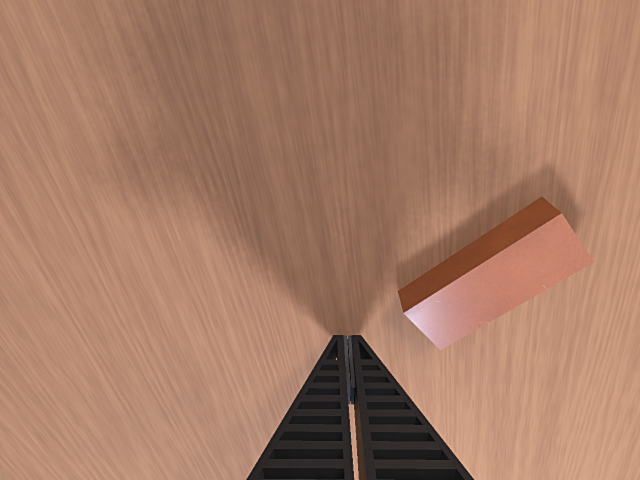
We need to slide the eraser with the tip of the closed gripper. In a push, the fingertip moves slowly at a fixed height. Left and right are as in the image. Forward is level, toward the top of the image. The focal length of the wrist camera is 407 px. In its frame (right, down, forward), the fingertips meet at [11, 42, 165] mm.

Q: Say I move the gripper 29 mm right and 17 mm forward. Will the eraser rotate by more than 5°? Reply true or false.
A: false

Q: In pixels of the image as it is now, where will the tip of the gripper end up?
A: [424, 311]
